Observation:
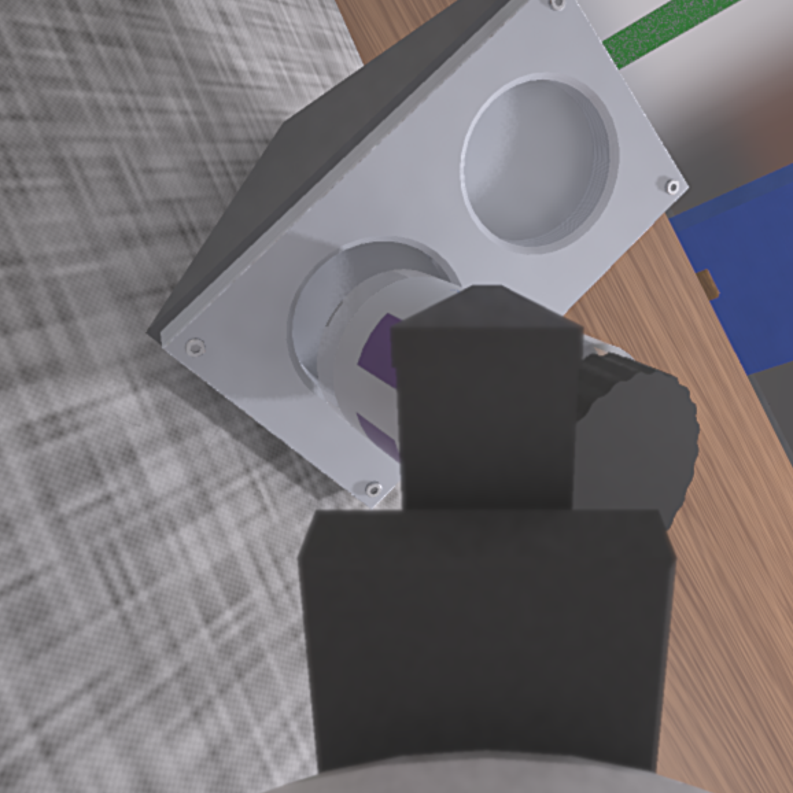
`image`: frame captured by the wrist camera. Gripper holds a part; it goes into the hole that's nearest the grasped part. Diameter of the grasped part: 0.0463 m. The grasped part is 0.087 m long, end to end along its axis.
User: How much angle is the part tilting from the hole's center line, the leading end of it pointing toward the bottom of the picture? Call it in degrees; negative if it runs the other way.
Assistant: 0.8
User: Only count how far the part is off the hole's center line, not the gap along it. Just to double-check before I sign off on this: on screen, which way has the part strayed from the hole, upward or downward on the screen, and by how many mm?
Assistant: Downward, 3.8 mm
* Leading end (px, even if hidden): [390, 348]
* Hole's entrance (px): [381, 326]
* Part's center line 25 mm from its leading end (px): [441, 377]
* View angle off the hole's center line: 25.6 degrees
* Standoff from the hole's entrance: 8.2 mm
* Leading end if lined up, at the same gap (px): [389, 336]
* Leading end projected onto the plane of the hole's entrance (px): [382, 339]
